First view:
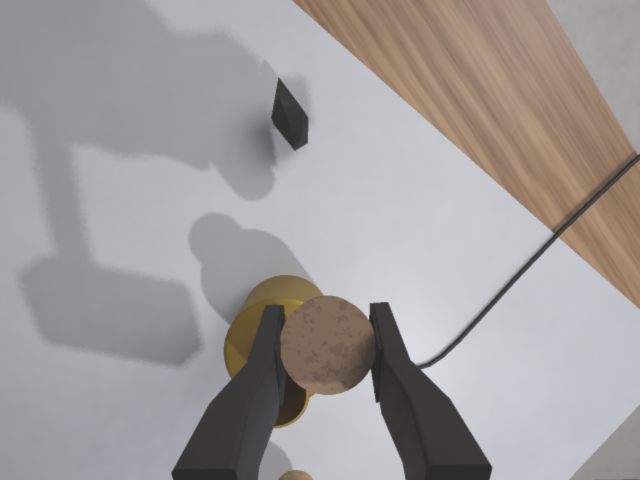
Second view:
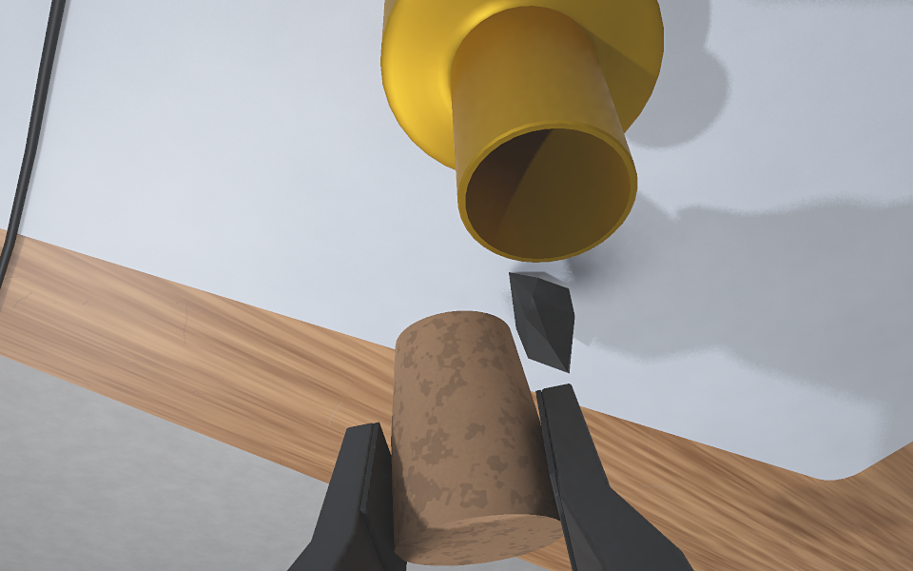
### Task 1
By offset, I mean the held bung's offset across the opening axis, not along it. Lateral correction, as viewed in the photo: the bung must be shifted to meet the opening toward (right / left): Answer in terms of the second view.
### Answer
Right
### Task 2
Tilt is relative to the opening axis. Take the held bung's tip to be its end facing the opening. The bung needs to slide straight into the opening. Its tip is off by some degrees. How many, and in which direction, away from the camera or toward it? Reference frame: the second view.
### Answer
11 degrees, toward the camera.
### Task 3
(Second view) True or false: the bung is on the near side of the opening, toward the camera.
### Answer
False
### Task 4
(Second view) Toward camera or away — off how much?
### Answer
33.6 mm away from the camera.
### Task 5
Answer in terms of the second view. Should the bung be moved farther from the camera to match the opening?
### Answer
No
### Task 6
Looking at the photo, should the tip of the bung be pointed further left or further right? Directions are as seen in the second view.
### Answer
It should be pointed further right.
